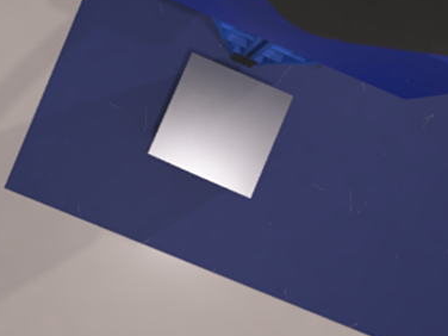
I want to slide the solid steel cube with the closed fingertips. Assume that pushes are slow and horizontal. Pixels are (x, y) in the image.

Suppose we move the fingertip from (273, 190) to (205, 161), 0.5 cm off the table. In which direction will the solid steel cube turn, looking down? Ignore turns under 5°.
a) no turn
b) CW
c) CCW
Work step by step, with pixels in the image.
In the image, it goes mostly left.
The center of mass is at (216, 125).
The push's line passes below the center of mass.
Pushing left, below the center of mass, turns it clockwise.
Answer: b
